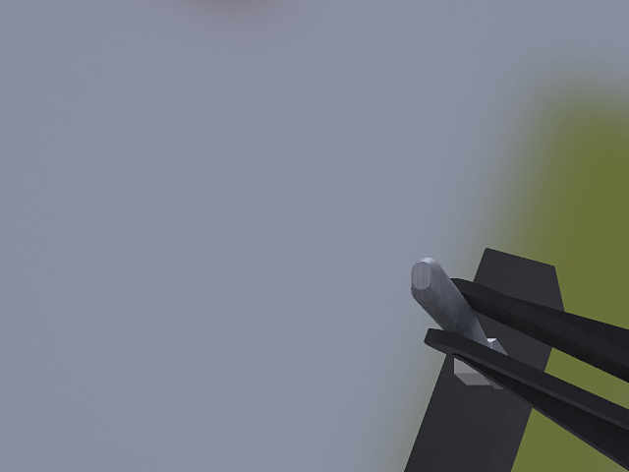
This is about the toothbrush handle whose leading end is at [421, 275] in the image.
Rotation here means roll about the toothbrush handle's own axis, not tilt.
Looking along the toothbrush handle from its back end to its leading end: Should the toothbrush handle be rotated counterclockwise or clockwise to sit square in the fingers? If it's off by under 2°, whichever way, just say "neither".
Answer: counterclockwise
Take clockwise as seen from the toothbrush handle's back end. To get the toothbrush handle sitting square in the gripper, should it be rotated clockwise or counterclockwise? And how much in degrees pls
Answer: counterclockwise, 18.4°
